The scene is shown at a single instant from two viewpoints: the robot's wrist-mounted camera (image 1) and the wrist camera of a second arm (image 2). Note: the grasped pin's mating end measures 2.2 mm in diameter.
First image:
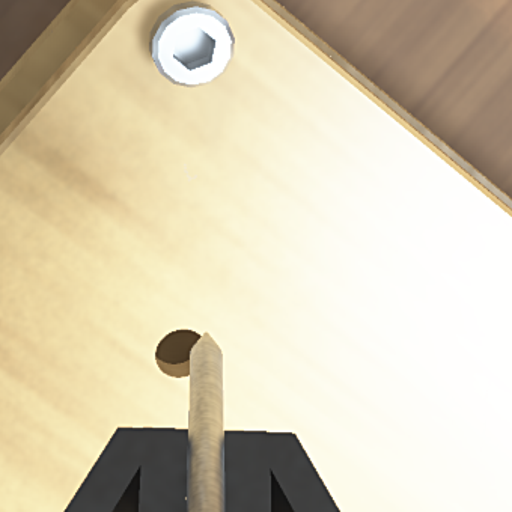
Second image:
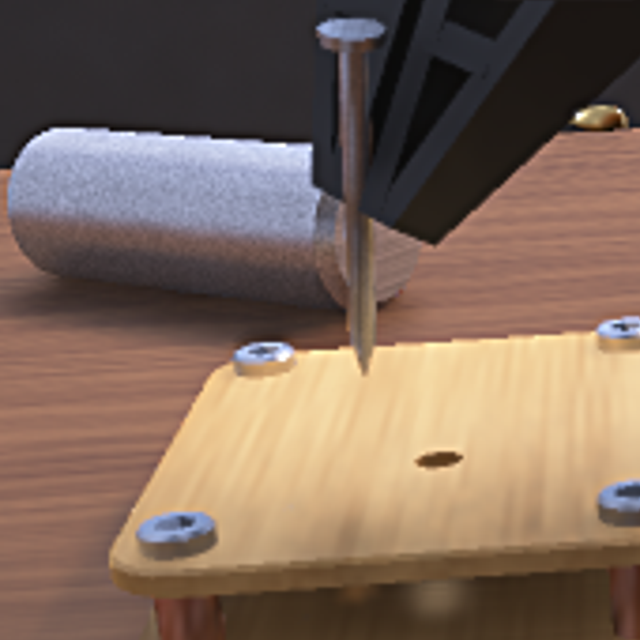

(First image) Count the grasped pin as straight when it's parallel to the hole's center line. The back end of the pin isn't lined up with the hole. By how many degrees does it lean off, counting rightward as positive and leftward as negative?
-10°
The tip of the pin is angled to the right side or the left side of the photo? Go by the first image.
It is angled to the right side.
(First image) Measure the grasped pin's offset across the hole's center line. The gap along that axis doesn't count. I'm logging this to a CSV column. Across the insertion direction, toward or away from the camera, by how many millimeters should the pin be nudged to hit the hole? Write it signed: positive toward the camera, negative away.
-6
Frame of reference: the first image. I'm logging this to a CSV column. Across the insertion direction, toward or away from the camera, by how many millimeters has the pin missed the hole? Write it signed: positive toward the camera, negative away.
6
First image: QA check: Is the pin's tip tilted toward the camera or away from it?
The tip is tilted 6° away from the camera.
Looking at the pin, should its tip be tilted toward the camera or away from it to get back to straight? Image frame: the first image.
toward
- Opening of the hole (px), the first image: (181, 353)
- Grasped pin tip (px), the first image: (206, 334)
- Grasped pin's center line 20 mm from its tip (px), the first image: (205, 488)
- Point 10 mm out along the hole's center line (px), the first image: (206, 423)
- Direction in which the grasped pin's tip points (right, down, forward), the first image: [0.01, -0.20, 0.98]
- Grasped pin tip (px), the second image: (364, 375)
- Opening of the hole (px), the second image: (438, 459)
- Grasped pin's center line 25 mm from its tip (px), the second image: (353, 76)
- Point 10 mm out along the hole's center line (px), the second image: (426, 345)
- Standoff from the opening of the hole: 9 mm
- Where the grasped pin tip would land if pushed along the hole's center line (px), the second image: (377, 480)
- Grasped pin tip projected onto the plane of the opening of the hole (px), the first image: (183, 276)
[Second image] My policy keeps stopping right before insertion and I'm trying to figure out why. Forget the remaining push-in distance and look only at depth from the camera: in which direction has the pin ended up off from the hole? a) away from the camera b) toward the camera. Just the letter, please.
b
